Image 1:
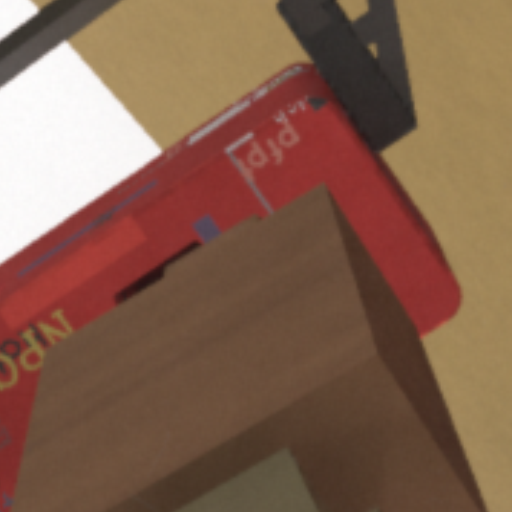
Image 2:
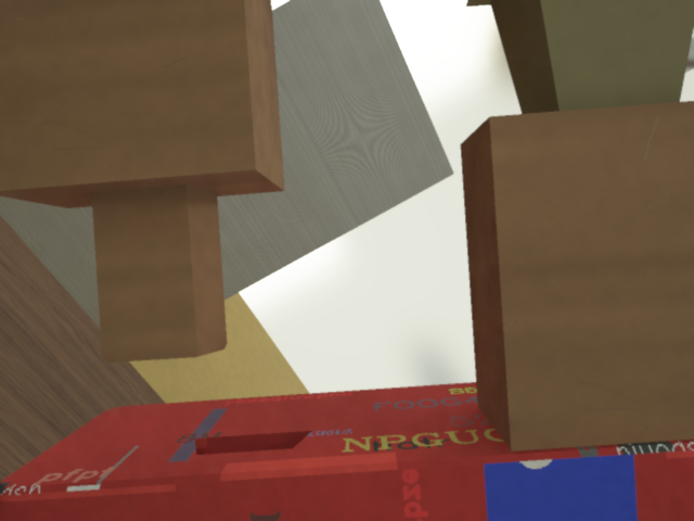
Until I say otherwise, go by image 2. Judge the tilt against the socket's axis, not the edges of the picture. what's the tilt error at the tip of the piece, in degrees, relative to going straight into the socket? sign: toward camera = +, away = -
+2°

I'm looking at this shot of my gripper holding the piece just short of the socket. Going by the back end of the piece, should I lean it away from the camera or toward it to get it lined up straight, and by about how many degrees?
Toward the camera, 2°

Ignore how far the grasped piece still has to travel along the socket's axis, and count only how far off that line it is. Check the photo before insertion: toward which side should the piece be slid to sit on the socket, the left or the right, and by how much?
The right, 8.8 mm

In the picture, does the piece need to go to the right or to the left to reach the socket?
It needs to go to the right.

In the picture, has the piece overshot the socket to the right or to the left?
It has overshot to the left.
